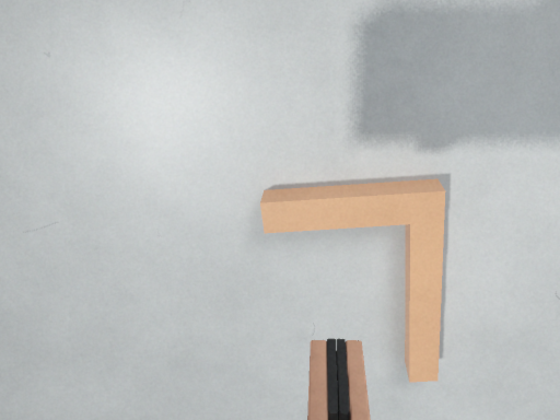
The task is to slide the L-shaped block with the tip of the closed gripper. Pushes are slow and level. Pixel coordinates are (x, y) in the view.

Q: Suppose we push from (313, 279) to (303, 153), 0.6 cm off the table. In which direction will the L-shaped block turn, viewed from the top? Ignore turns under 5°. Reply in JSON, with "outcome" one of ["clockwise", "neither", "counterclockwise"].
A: {"outcome": "clockwise"}
